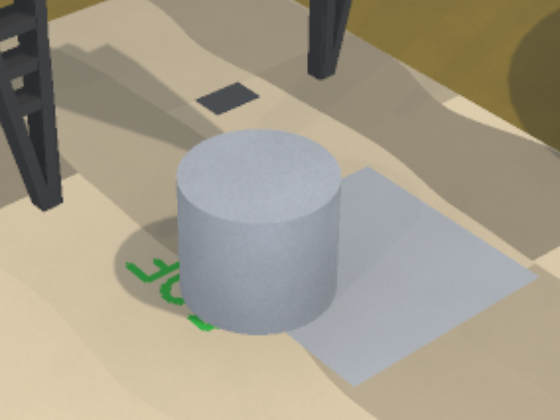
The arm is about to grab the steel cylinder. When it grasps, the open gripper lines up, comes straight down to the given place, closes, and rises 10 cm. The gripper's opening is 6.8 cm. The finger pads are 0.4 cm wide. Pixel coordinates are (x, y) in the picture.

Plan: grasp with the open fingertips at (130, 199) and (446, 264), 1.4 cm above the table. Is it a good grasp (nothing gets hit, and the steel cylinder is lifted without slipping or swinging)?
Yes.
